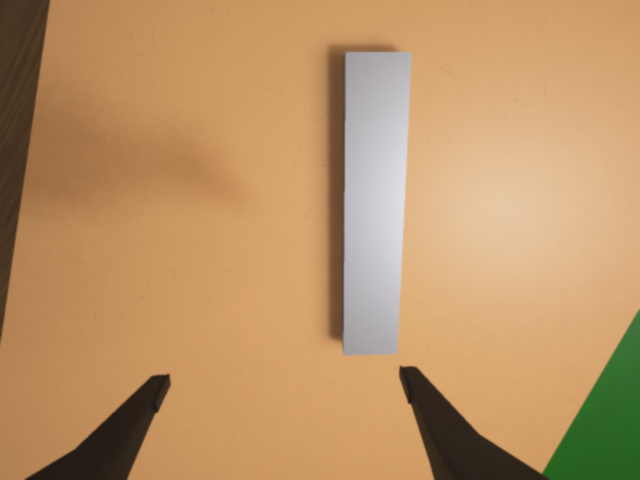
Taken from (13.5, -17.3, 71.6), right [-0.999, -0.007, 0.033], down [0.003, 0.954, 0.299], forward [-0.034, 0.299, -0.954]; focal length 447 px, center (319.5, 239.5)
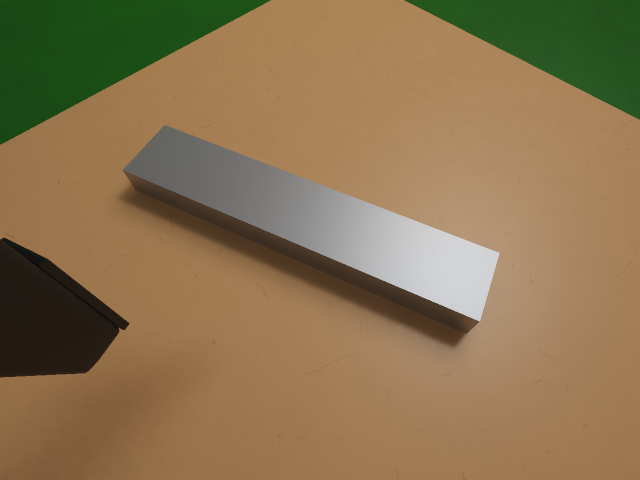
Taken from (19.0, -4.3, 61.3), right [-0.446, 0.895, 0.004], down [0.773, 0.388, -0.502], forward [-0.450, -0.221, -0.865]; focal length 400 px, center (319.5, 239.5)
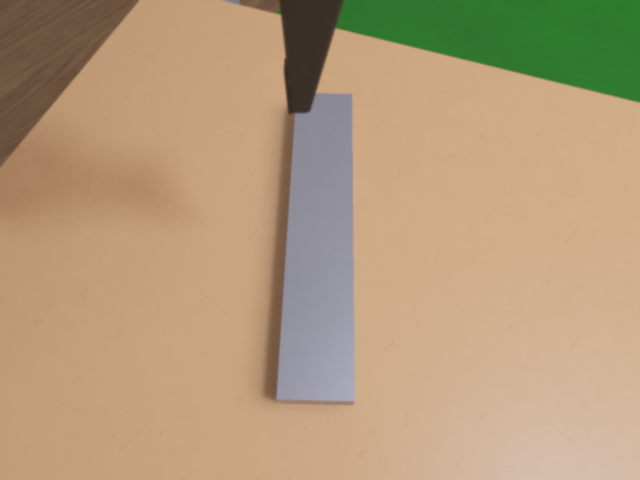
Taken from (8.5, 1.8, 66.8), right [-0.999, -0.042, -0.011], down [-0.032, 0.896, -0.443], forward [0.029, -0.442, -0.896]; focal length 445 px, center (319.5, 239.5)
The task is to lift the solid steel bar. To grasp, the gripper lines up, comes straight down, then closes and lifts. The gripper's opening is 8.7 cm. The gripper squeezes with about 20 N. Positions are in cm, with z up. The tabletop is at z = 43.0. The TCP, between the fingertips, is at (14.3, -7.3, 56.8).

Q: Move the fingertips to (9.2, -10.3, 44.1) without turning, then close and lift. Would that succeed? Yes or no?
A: Yes

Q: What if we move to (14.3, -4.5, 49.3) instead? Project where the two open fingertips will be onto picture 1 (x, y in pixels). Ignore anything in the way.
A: (213, 342) and (369, 337)

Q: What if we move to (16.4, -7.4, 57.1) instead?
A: (110, 383) and (345, 375)

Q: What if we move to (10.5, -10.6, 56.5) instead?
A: (269, 294) and (504, 287)

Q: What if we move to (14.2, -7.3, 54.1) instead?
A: (189, 342) and (388, 335)
